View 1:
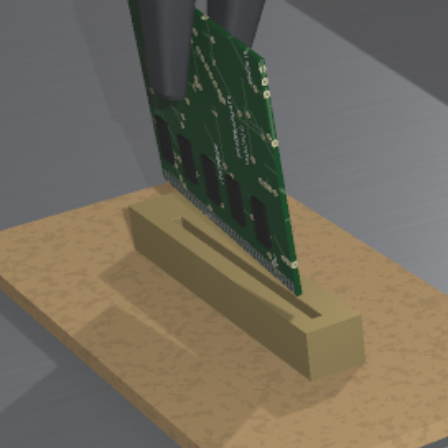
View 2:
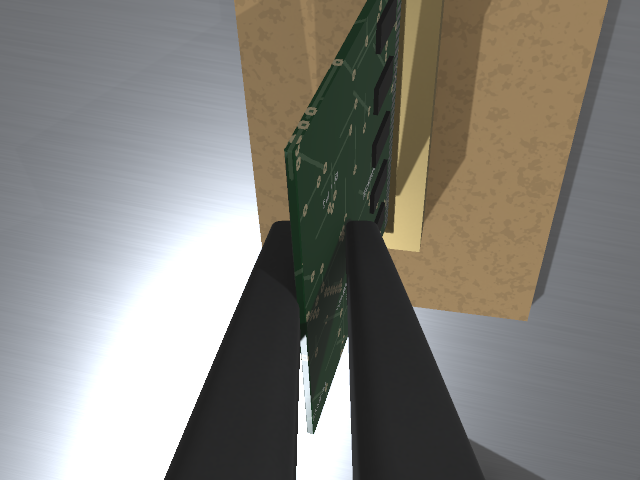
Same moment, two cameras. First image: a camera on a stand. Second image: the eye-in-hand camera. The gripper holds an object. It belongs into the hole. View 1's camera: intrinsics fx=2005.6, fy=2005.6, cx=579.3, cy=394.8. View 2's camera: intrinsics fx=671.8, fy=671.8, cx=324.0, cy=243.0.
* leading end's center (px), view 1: (230, 234)
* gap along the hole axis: 7.1 mm
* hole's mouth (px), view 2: (393, 114)
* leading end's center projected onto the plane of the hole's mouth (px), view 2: (395, 93)
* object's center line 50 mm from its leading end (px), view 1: (200, 71)

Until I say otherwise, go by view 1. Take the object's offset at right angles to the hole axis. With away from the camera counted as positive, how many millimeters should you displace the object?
-5.5 mm
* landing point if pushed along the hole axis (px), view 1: (232, 257)
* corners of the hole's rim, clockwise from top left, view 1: (173, 220), (182, 217), (320, 314), (311, 317)
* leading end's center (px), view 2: (391, 107)
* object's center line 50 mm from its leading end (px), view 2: (333, 250)
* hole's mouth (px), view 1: (243, 265)
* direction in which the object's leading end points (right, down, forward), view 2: [0.29, -0.69, 0.66]
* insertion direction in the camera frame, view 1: [0.02, 0.87, 0.50]

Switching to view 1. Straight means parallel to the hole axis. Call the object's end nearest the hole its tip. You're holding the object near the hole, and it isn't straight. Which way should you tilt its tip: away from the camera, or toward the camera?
toward
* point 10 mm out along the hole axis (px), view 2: (388, 135)
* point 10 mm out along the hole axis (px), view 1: (239, 231)

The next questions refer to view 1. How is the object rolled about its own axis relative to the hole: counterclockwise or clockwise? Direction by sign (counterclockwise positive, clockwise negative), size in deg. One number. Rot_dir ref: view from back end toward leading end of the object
-1

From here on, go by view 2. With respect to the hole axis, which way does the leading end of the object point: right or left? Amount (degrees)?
right, 5°

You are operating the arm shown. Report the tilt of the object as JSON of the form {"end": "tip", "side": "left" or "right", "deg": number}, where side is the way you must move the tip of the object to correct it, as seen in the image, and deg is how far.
{"end": "tip", "side": "left", "deg": 5}
